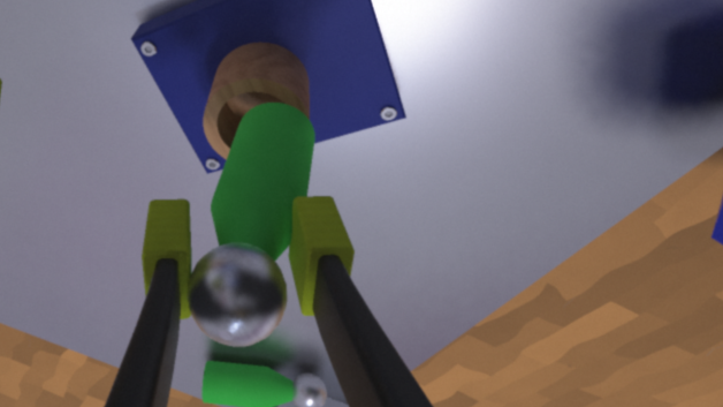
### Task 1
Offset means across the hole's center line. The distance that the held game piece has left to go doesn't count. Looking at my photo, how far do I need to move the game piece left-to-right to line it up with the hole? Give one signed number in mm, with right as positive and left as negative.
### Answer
-7 mm
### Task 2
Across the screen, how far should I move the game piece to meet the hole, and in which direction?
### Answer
7 mm to the left
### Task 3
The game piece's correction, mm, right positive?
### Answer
-7 mm
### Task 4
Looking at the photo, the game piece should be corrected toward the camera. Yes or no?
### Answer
No
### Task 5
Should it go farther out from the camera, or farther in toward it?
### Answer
Farther out from the camera, 1 mm.
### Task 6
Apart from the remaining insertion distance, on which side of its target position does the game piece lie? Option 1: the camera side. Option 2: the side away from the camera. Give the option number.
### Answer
1
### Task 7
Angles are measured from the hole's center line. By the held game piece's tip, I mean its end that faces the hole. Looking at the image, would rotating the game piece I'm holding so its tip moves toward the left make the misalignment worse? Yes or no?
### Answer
No
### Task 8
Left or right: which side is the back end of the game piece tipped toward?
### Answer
Left
